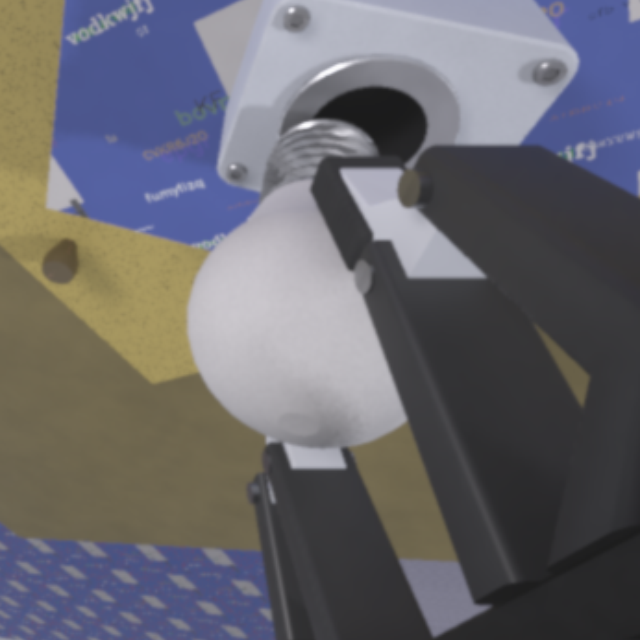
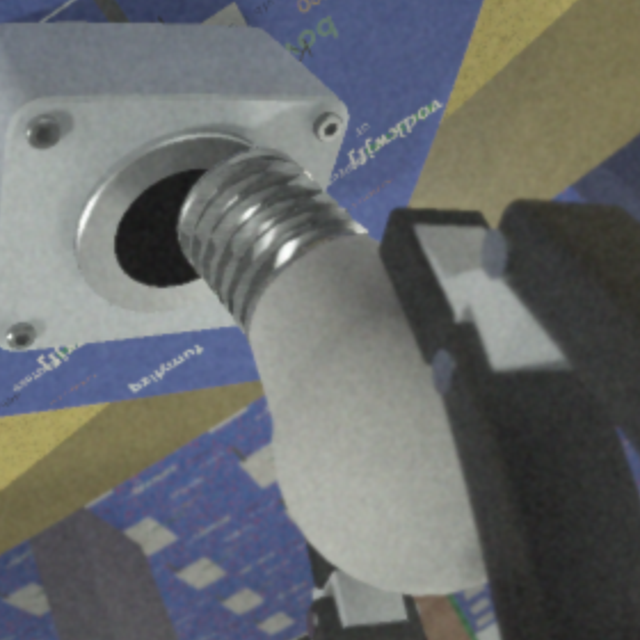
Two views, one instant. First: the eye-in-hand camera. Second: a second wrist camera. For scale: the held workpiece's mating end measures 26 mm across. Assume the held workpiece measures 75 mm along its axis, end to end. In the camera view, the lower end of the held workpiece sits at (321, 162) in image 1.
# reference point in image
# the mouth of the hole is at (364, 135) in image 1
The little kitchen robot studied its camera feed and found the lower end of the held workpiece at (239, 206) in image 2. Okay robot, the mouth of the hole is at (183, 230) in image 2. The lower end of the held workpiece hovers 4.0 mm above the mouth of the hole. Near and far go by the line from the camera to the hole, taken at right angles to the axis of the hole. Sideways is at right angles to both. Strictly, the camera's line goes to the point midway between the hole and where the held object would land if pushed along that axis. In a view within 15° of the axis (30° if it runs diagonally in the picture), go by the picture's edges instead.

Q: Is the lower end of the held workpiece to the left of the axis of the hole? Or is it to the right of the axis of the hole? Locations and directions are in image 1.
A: Left
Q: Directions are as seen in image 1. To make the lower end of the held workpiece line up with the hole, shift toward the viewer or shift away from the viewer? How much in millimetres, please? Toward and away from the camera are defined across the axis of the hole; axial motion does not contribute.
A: 3.2 mm toward
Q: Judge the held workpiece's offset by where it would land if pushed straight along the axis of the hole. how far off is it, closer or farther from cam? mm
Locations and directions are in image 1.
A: farther, 3.2 mm
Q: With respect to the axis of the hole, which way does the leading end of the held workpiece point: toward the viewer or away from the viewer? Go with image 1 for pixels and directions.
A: Away
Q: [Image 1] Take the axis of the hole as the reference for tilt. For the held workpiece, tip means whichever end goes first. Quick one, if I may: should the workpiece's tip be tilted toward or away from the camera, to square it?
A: Toward
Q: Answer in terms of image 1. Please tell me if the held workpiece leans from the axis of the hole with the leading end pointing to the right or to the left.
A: Right
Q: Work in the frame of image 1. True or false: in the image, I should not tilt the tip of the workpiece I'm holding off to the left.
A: False
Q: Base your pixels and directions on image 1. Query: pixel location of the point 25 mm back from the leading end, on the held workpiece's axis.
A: (315, 225)
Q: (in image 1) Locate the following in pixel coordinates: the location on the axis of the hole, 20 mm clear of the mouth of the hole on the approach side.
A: (372, 185)
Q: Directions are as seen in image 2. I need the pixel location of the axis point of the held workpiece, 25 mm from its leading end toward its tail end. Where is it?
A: (318, 299)
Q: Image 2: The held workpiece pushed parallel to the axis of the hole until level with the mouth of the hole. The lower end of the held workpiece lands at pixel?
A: (230, 193)
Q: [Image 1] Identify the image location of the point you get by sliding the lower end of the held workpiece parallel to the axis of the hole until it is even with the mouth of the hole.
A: (320, 153)
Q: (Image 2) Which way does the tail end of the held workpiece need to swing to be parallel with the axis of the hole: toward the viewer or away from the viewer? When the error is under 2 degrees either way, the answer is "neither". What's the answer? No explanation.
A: Toward
